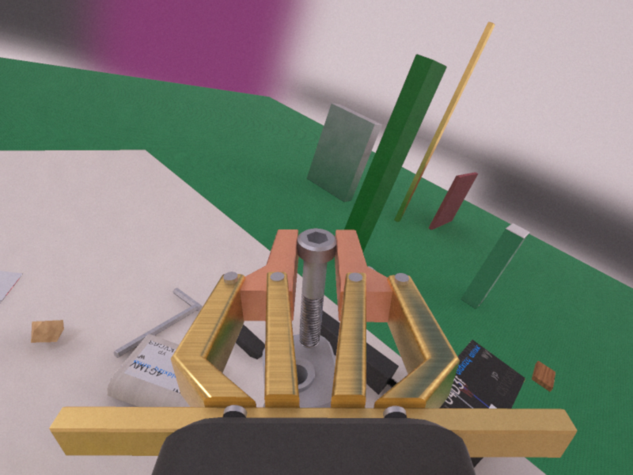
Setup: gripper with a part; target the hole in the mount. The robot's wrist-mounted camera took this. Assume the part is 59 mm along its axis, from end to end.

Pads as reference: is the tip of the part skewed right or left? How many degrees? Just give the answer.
3° left

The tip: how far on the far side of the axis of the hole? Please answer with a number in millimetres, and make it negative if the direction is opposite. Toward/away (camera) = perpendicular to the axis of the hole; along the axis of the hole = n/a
16.3

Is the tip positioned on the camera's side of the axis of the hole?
No

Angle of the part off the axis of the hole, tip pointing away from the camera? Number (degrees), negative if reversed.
1
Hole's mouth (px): (295,372)
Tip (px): (309,340)
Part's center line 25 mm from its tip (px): (312,301)
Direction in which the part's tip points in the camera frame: [-0.07, 0.84, 0.54]
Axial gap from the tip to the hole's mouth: 1.9 mm
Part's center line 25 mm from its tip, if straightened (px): (309,300)
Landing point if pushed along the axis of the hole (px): (309,343)
